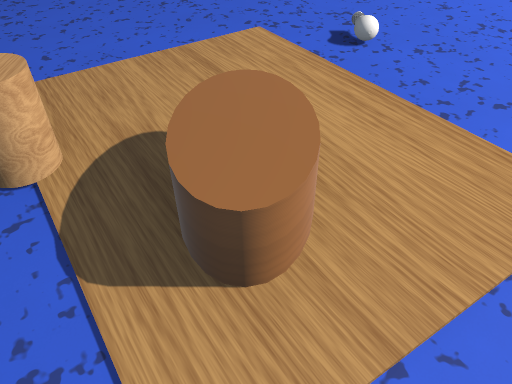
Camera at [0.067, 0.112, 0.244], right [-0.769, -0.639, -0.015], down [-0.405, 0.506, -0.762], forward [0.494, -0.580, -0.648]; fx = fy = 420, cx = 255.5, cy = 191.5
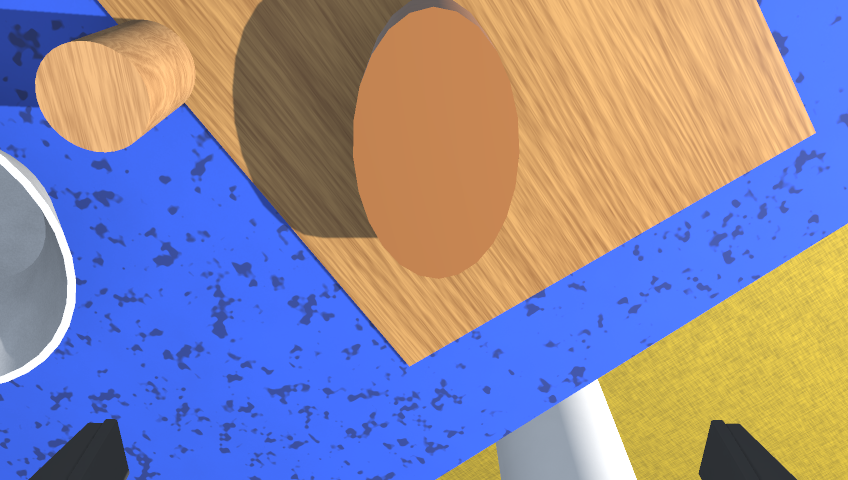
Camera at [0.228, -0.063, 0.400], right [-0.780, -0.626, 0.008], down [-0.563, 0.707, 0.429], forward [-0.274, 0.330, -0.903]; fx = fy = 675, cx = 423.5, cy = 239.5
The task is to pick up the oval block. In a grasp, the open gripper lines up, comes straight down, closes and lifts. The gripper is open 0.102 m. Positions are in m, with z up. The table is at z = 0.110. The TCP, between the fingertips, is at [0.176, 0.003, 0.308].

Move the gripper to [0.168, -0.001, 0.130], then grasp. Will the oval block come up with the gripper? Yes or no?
Yes

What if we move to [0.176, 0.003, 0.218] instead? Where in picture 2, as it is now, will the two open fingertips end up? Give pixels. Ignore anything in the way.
[243, 231] and [588, 233]

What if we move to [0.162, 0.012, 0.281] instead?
[206, 414] and [666, 415]

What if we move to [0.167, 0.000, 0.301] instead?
[186, 431] and [732, 432]

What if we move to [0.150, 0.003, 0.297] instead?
[262, 470] and [769, 471]

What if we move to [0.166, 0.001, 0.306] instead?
[185, 456] and [745, 456]
